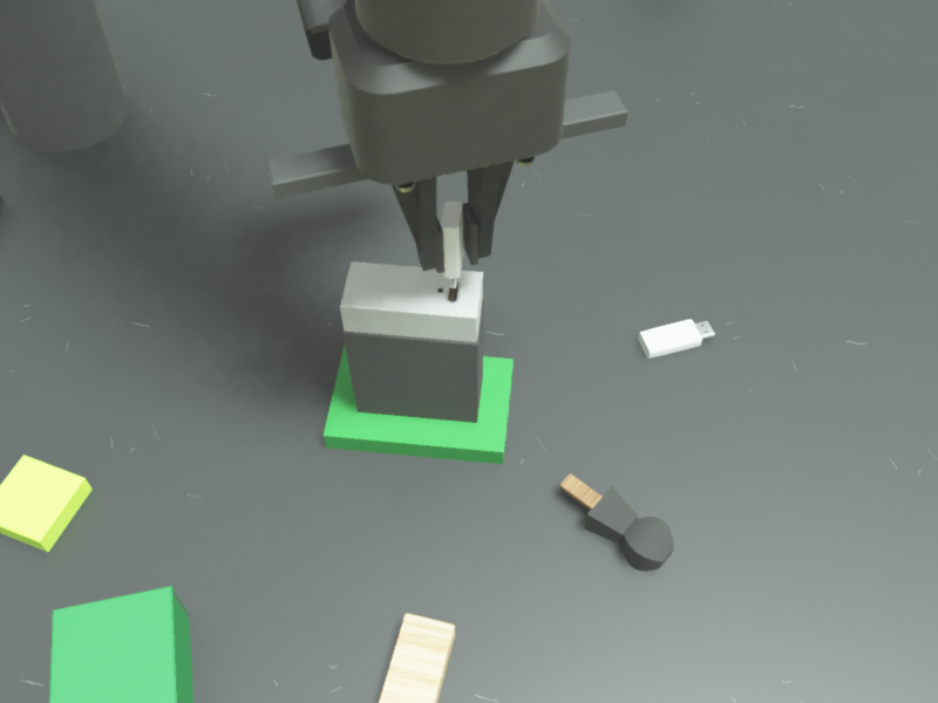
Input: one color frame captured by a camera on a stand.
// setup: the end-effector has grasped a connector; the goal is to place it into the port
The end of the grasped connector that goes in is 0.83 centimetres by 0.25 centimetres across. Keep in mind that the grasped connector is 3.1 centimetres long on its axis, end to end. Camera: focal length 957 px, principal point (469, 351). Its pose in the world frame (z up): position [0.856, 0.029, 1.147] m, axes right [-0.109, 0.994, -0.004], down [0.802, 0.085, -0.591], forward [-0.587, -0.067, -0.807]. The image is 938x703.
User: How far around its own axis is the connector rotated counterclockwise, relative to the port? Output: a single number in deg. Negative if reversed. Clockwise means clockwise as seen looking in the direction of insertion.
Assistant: 0
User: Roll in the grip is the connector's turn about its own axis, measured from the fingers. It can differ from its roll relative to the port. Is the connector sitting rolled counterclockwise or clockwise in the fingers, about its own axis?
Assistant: clockwise
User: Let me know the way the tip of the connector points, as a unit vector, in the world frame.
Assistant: [0.00, 0.00, -1.00]
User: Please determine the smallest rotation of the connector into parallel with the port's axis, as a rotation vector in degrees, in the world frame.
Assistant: [0, 0, 0]
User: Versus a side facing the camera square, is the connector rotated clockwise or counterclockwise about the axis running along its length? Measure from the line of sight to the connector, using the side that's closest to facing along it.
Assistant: clockwise
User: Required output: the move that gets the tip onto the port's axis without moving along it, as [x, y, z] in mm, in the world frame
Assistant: [0.0, -0.3, 0.0]
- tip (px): (453, 279)
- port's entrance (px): (453, 291)
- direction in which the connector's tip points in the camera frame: [0.01, 0.59, 0.81]
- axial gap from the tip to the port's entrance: 6.5 mm
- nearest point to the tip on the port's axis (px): (453, 279)
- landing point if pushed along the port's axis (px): (454, 291)
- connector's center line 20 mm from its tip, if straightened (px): (452, 238)
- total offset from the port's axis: 0.3 mm
